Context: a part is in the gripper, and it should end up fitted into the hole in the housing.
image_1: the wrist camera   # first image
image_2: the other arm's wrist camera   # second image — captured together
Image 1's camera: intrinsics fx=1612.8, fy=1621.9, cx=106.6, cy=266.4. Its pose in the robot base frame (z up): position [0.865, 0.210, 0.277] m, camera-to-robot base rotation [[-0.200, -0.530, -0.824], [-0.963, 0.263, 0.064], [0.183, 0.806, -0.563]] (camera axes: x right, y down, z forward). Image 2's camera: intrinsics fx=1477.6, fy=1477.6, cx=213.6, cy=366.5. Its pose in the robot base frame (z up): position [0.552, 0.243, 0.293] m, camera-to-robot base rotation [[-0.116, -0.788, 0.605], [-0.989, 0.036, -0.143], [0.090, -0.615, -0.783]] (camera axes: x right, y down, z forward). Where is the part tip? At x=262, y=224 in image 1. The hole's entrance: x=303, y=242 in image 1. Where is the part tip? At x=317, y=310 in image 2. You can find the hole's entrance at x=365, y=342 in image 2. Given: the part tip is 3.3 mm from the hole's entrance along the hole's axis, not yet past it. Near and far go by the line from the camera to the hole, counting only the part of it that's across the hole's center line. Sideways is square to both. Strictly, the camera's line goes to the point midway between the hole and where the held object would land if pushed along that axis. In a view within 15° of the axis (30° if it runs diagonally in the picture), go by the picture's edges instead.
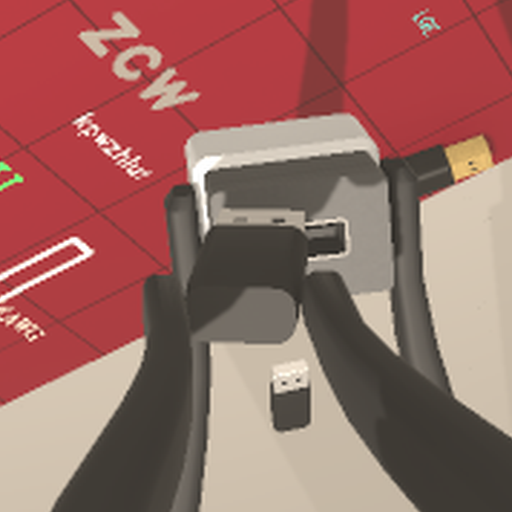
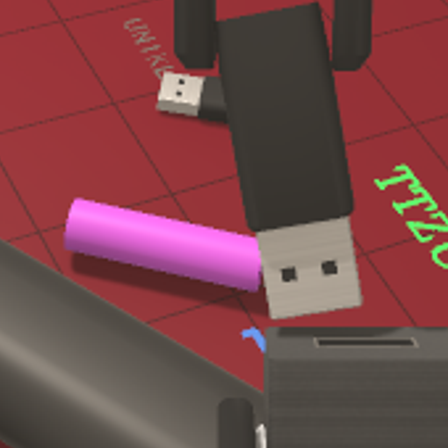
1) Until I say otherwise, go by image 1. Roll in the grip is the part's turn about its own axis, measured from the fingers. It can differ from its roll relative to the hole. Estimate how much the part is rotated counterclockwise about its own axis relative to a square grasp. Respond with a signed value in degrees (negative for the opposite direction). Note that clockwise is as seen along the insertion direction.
0
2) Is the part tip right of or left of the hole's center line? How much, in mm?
left, 4.4 mm
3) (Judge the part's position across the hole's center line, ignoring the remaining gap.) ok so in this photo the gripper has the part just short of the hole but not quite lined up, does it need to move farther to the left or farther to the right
farther to the right
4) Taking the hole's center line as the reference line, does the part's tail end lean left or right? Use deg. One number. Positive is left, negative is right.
+10
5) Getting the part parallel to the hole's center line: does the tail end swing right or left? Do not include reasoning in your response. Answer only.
right
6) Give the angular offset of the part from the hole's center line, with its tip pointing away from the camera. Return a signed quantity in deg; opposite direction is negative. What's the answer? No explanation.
+5
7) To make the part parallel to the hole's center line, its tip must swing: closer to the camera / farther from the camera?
closer
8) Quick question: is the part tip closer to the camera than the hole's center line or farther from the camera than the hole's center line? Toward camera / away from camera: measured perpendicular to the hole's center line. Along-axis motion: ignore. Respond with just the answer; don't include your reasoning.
closer
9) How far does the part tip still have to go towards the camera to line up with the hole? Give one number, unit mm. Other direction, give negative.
-6.0
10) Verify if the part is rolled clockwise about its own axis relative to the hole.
yes
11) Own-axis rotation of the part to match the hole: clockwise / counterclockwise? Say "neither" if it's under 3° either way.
counterclockwise
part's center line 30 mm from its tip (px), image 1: x=245, y=291
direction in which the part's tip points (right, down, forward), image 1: [0.16, -0.30, 0.94]
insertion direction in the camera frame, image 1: [-0.02, -0.31, 0.95]
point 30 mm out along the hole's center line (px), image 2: x=371, y=107
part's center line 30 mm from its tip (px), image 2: x=278, y=82
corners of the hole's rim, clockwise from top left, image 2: x=316, y=338, x=410, y=338, x=415, y=347, x=318, y=347
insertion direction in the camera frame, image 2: [0.00, 0.97, 0.25]
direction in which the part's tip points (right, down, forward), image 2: [0.18, 0.96, 0.22]
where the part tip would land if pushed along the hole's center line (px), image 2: x=316, y=334
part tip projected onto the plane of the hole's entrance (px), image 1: x=259, y=217
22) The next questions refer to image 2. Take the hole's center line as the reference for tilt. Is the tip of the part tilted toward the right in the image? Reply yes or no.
yes
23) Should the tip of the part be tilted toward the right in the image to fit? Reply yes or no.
no
